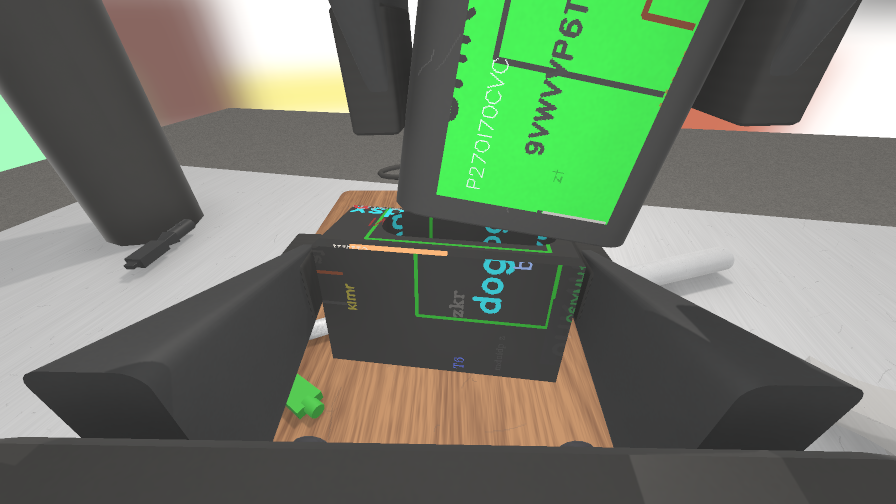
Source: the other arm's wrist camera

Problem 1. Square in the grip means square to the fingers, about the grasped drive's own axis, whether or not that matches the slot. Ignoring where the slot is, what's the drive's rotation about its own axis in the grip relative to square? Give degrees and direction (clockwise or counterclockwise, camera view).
6° counterclockwise

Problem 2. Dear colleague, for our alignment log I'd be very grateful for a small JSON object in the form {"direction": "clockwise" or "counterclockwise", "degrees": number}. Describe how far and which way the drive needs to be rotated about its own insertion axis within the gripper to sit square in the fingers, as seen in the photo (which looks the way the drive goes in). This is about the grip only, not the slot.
{"direction": "clockwise", "degrees": 6}

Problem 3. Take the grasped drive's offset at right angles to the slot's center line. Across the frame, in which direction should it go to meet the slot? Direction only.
left

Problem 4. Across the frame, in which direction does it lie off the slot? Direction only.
right

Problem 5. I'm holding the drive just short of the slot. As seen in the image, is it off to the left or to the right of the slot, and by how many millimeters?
To the right, 10.5 mm

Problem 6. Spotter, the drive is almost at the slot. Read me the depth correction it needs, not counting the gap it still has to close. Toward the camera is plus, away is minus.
-26.4 mm

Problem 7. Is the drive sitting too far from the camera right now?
No

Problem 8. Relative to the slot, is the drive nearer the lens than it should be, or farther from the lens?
Nearer

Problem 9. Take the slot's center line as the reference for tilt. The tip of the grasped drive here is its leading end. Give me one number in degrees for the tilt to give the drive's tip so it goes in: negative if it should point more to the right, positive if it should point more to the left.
-9°

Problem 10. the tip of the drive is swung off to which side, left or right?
left

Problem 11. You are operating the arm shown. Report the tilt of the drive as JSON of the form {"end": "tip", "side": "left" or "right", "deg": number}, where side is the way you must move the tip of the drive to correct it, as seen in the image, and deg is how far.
{"end": "tip", "side": "right", "deg": 9}

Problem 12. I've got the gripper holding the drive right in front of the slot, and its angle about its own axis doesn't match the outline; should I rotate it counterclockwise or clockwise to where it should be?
Rotate it 6° clockwise.

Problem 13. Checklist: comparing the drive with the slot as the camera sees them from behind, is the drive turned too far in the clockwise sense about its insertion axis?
No

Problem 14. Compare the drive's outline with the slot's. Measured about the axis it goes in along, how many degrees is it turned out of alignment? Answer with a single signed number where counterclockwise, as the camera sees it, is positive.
+6 degrees
